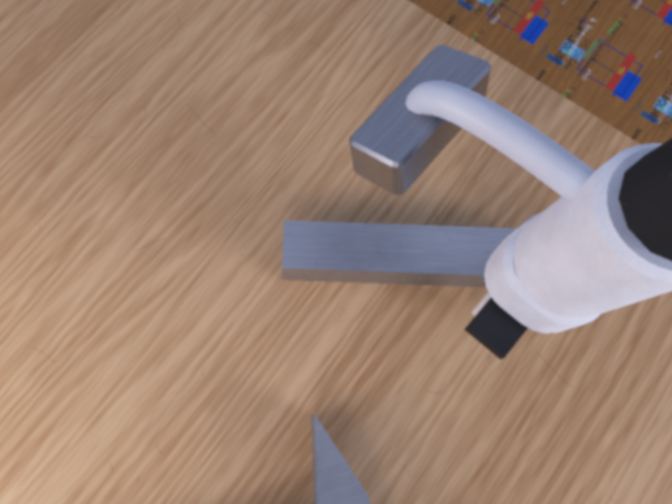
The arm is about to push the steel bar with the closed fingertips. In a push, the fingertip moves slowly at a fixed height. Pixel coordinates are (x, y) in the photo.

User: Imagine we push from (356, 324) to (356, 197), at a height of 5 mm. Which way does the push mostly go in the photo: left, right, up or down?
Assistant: up

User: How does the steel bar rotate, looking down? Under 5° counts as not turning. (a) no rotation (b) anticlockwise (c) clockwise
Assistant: c
